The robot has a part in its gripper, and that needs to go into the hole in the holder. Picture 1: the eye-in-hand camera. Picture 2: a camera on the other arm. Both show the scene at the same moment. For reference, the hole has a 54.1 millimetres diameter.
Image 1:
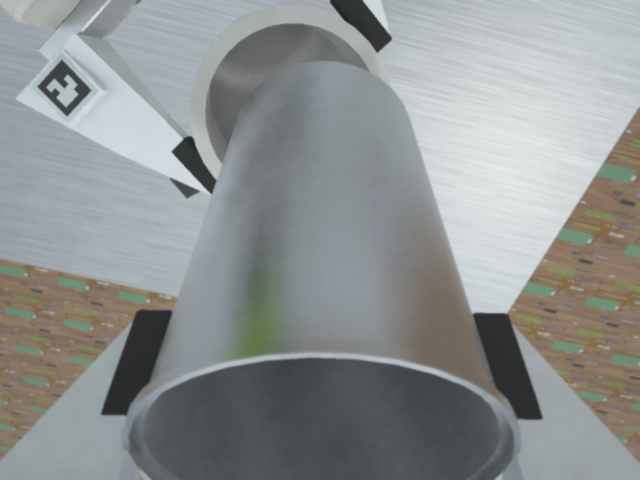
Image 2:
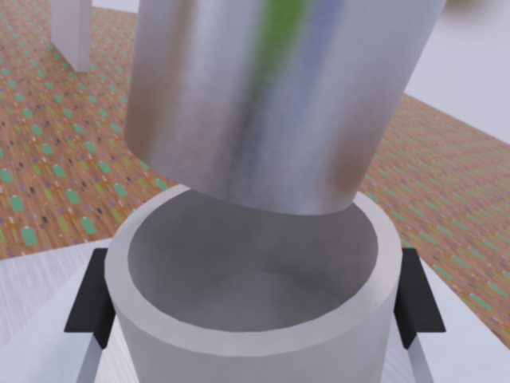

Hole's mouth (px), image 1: (294, 118)
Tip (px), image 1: (323, 147)
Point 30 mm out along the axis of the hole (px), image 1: (308, 141)
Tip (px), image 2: (243, 156)
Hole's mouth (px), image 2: (252, 233)
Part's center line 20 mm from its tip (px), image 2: (269, 66)
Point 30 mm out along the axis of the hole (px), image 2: (242, 101)
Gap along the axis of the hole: 15 mm
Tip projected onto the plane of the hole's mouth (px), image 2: (247, 211)
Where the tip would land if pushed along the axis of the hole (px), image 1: (315, 136)
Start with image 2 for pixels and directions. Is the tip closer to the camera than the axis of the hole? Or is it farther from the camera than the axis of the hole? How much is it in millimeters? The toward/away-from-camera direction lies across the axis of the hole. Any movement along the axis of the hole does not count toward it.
9 mm farther
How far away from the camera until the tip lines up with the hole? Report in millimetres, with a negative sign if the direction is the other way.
-9
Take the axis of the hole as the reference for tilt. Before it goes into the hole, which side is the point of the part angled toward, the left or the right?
It's angled toward the left.
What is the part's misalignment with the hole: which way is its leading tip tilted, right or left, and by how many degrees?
Left, 20 degrees
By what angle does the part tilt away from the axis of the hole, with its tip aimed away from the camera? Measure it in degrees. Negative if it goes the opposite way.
-7
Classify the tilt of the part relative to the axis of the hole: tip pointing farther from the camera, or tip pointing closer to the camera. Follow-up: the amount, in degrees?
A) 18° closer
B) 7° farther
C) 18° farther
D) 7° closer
D
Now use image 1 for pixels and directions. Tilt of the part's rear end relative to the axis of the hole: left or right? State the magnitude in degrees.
9° left
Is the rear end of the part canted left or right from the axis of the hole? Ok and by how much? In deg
9° left
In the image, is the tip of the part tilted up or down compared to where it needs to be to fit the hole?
up
